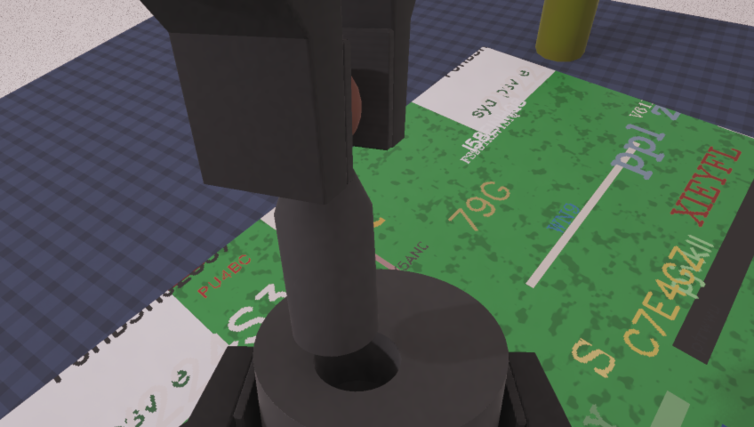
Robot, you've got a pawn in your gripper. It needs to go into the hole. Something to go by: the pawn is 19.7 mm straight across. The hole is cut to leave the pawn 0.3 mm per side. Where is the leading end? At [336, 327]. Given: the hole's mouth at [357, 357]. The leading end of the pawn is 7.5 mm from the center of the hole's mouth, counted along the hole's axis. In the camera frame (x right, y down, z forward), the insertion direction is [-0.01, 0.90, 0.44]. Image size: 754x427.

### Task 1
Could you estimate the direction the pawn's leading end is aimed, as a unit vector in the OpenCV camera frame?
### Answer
[0.04, 0.89, 0.45]
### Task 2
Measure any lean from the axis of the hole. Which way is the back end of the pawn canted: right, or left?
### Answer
It's canted left.
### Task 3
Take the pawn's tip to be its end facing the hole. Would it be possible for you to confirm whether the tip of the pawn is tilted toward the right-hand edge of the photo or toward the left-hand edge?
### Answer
It is tilted toward the right-hand edge.
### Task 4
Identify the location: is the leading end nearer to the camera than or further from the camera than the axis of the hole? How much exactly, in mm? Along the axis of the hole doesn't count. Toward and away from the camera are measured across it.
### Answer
2 mm further
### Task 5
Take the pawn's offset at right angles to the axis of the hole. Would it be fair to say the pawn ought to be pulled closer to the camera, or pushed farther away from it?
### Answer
pulled
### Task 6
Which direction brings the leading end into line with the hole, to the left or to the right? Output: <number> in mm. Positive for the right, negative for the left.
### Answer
5
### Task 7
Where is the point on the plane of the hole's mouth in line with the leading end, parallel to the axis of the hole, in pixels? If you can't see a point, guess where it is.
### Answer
[337, 352]
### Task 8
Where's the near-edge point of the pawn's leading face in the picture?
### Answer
[335, 356]
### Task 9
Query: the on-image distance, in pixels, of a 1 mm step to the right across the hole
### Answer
4.3
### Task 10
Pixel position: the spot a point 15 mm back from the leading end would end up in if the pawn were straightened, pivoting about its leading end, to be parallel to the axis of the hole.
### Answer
[334, 271]
